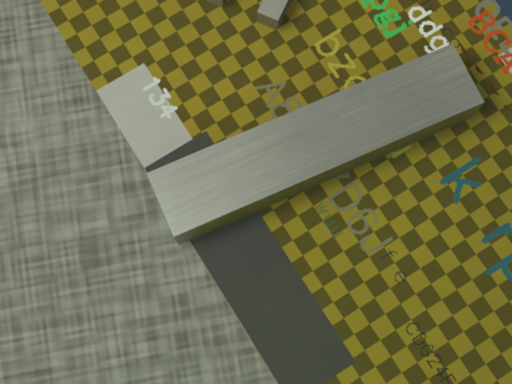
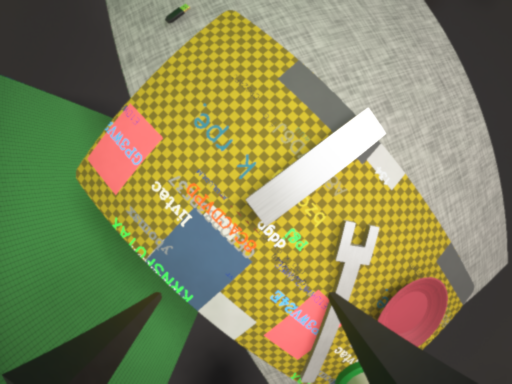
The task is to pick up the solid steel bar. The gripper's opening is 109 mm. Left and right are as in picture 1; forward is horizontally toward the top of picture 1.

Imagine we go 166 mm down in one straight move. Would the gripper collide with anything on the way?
No
